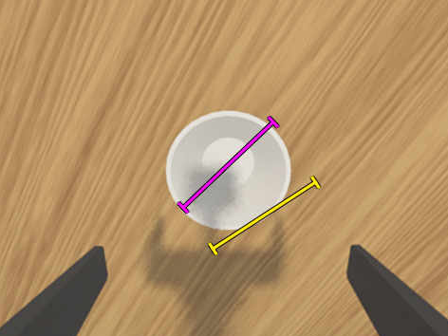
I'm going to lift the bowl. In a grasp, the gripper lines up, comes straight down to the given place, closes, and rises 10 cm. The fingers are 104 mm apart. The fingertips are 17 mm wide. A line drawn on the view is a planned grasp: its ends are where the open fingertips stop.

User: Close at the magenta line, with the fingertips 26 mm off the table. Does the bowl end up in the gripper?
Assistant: Yes.
